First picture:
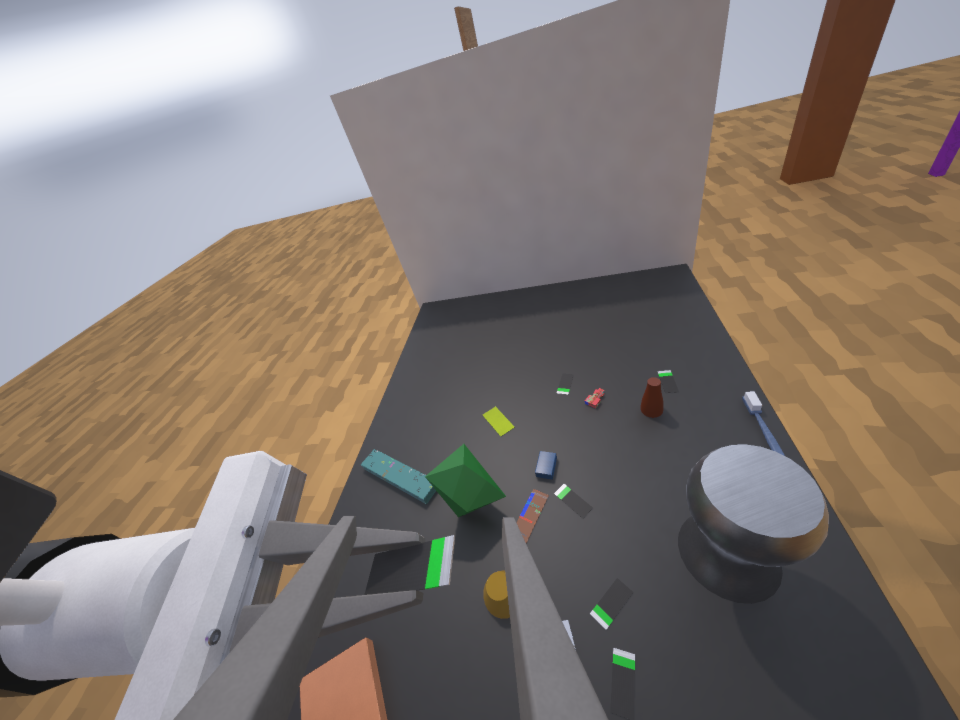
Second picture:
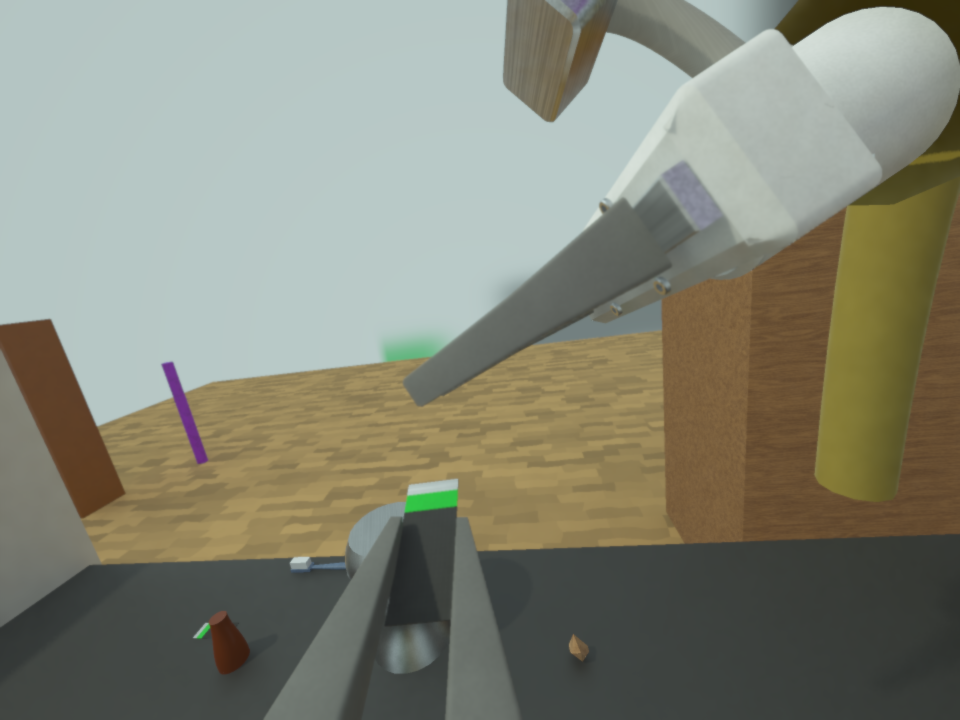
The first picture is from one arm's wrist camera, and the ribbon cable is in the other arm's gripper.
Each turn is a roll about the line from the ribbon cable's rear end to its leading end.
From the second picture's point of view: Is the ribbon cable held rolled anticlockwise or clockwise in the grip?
anticlockwise
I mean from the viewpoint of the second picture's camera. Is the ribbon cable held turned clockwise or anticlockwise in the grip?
anticlockwise
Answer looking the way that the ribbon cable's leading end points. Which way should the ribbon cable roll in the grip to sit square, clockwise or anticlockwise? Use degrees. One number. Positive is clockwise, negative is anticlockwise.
12
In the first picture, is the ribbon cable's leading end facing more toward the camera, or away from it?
toward
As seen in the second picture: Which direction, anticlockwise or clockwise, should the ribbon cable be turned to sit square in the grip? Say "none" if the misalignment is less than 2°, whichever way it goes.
clockwise
